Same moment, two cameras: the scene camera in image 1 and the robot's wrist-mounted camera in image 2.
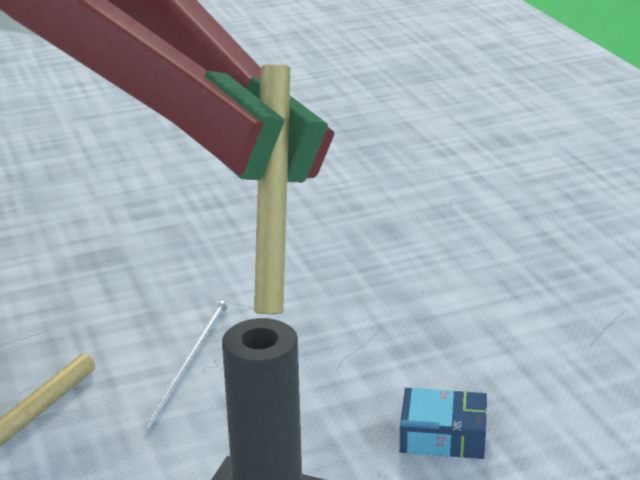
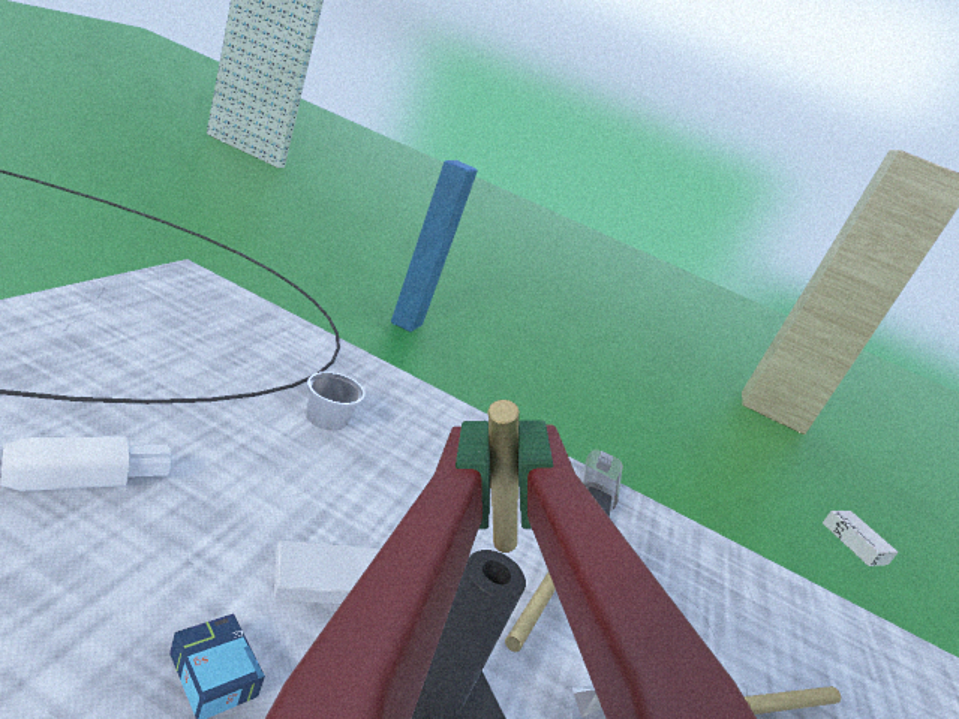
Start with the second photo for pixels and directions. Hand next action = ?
Tilt the grasped peg's rear end 13.1 degrees to the right and 26.4 degrees further from the camera, pivoting on its lower end. Move the grasped peg 2 mm to the right and 3 mm nearer to the camera. Then slide it straight in.

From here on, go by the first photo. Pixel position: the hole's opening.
[259, 338]

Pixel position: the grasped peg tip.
[268, 313]

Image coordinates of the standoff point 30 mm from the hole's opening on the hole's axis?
[254, 230]

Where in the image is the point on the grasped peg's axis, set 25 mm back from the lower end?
[271, 206]

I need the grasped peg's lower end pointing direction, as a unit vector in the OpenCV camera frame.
[-0.03, 1.00, 0.01]

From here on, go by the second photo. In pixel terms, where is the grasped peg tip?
[505, 542]

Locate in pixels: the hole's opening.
[496, 572]

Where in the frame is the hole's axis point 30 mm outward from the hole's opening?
[536, 492]

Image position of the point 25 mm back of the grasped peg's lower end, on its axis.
[504, 493]

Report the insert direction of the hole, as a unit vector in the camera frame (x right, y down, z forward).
[-0.35, 0.85, 0.40]

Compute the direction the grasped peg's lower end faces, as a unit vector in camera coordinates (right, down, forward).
[0.03, 0.71, 0.70]

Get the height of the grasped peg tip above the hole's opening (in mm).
9

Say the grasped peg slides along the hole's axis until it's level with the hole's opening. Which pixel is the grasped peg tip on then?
[494, 564]

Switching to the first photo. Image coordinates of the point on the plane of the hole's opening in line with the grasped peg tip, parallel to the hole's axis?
[269, 343]
